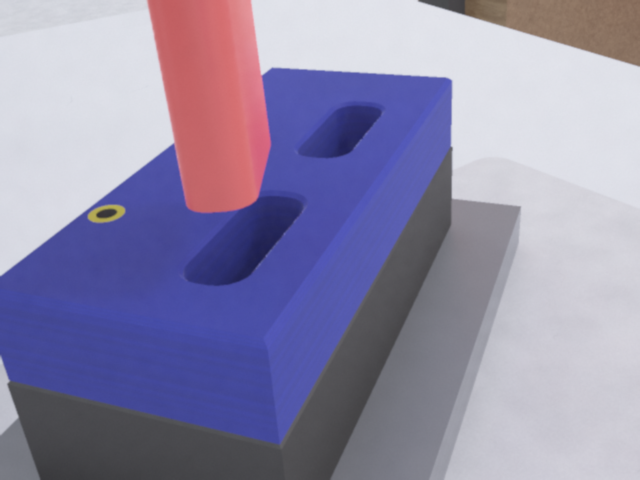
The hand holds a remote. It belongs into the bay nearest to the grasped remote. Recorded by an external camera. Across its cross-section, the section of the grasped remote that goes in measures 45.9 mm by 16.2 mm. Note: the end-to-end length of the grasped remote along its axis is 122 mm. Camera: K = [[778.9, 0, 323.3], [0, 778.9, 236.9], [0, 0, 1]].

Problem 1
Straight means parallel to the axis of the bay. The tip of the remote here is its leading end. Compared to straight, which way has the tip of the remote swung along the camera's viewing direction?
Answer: Toward the camera
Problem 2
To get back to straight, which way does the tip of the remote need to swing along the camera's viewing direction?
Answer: Away from the camera
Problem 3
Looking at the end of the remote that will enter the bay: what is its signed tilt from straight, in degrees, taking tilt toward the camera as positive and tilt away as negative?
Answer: 3.0°
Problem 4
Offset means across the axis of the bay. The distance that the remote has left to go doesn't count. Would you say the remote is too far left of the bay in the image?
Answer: Yes
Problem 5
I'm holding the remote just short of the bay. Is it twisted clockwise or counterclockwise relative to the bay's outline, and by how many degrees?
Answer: Counterclockwise, 19.6 degrees.
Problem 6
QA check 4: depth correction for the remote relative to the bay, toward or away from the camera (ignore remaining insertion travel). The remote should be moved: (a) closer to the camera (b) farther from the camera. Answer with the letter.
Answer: b
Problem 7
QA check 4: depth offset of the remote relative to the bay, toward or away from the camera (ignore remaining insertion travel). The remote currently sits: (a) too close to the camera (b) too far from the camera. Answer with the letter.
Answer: a
